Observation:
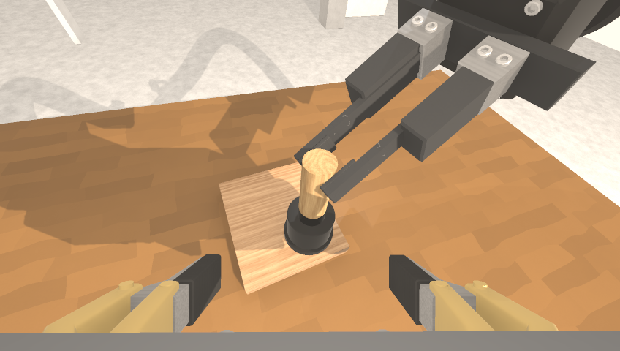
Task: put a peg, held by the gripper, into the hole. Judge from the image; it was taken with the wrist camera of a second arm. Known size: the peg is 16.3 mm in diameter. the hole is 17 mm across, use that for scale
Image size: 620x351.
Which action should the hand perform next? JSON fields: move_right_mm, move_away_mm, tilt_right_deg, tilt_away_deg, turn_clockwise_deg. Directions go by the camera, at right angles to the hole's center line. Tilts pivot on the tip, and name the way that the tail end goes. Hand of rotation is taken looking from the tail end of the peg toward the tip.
{"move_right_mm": 0.0, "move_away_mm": 0.0, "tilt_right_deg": 0, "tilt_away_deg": 0, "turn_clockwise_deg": 0}
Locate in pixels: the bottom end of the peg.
(312, 206)
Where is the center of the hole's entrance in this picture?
(311, 213)
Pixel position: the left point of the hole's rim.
(297, 211)
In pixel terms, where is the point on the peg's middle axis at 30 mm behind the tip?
(317, 174)
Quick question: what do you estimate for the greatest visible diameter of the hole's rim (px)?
28 px
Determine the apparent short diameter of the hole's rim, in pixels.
24 px
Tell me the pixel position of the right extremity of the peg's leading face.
(326, 208)
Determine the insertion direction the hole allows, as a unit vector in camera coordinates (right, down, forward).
[-0.08, 0.62, 0.78]
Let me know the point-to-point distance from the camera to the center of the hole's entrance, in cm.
14.5 cm
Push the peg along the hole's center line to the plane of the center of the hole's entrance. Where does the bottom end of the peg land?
(311, 213)
